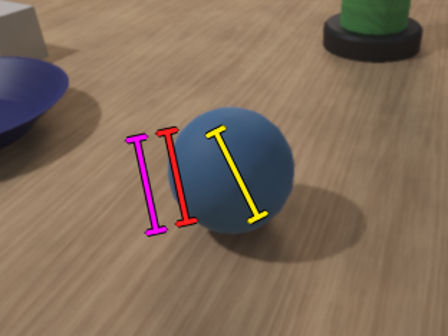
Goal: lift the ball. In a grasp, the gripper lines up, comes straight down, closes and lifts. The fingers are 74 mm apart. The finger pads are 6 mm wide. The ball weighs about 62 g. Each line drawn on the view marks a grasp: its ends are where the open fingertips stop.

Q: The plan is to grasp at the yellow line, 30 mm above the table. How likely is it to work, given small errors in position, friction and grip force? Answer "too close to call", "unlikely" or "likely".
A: likely
